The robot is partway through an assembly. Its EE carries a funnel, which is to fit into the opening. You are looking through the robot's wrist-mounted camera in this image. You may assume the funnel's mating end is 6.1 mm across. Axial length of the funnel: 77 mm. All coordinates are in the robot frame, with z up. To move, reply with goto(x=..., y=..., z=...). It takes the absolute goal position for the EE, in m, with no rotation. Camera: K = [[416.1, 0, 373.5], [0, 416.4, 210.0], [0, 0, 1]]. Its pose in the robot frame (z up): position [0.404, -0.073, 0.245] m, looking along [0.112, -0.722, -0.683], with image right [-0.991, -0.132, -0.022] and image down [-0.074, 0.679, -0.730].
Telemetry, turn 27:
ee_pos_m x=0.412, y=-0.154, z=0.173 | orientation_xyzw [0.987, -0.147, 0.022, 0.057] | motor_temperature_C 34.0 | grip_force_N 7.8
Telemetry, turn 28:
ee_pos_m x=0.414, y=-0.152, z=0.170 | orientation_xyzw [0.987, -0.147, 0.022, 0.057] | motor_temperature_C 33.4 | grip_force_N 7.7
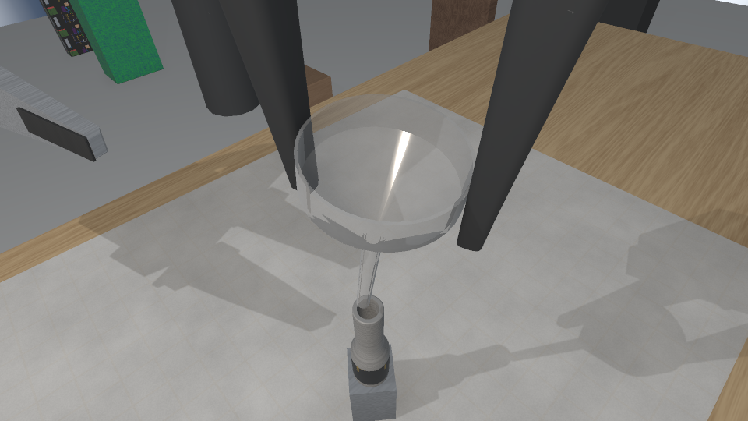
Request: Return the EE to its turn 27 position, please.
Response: goto(x=0.412, y=-0.154, z=0.173)

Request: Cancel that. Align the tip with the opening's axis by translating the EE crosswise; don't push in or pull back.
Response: goto(x=0.413, y=-0.155, z=0.170)

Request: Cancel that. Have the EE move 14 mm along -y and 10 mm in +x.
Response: goto(x=0.424, y=-0.166, z=0.170)
